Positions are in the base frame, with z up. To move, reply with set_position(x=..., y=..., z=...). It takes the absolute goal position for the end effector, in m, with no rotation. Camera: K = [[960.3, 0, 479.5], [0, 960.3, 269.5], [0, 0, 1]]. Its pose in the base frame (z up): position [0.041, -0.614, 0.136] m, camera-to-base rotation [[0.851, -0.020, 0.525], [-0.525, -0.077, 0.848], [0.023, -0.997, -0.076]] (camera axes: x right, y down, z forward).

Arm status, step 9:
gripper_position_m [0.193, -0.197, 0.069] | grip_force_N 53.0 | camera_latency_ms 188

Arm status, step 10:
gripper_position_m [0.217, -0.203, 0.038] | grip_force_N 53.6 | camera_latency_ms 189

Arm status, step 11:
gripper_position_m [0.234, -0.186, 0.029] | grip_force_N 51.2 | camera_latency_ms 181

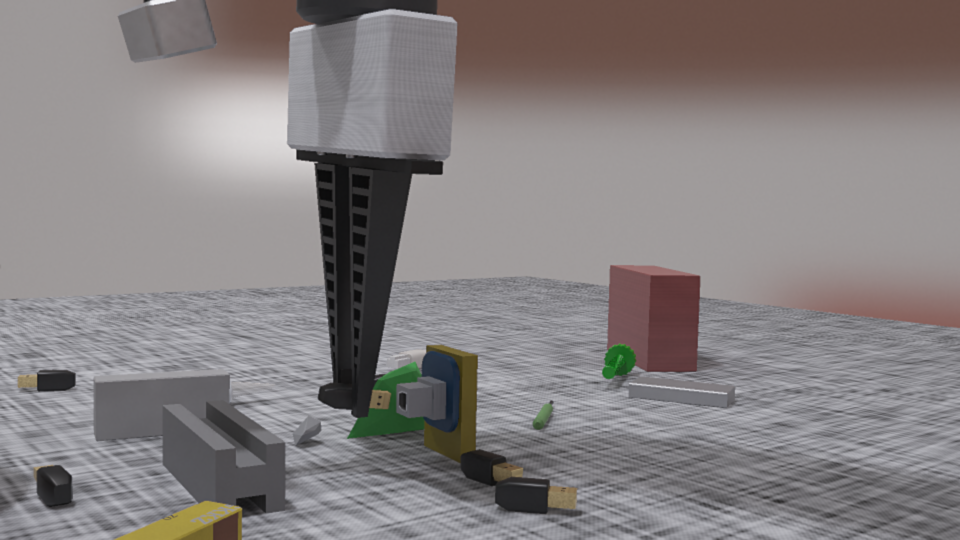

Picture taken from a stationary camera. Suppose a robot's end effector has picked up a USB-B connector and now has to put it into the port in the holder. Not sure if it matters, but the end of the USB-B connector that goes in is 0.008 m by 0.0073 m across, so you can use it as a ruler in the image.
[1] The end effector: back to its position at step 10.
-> set_position(x=0.217, y=-0.203, z=0.038)

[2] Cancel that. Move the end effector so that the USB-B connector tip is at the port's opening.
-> set_position(x=0.245, y=-0.182, z=0.027)
